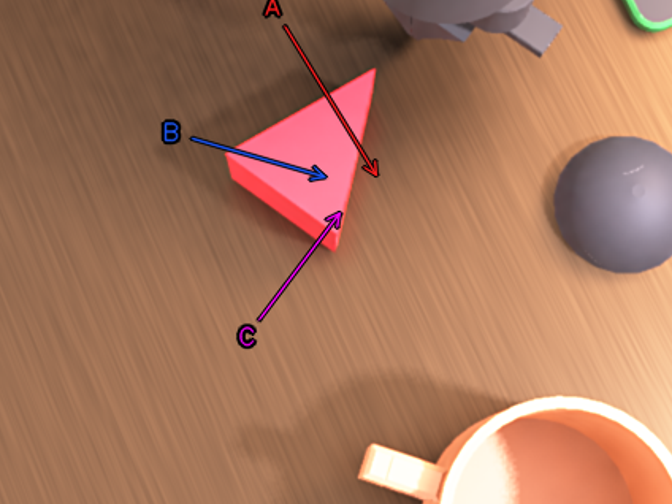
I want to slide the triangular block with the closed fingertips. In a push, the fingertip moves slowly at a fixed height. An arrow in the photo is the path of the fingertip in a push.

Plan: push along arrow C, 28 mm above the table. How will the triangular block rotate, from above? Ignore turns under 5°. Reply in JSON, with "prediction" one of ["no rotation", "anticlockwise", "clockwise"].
{"prediction": "anticlockwise"}
